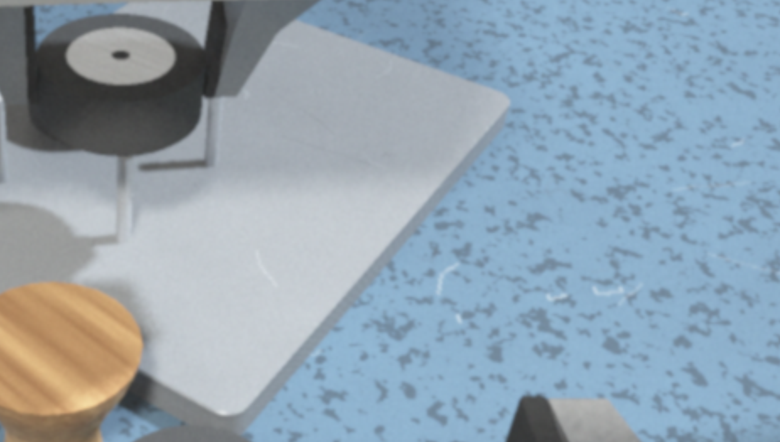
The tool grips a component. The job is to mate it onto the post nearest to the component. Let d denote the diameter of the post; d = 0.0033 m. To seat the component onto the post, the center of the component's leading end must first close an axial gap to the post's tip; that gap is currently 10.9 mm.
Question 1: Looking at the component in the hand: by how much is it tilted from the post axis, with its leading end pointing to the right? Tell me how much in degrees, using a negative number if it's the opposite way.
0
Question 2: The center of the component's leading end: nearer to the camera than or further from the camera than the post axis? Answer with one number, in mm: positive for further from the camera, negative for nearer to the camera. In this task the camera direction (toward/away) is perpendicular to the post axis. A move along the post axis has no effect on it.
0
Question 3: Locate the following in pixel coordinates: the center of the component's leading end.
(119, 111)
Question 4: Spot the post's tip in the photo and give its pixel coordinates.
(125, 155)
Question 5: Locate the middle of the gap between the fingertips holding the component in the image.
(120, 87)
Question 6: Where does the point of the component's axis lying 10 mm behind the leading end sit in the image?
(120, 67)
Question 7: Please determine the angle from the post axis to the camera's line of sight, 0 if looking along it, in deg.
54°
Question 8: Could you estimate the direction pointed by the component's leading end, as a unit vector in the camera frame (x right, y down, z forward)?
[-0.02, 0.77, 0.64]
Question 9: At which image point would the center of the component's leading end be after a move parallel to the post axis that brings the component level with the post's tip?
(119, 156)
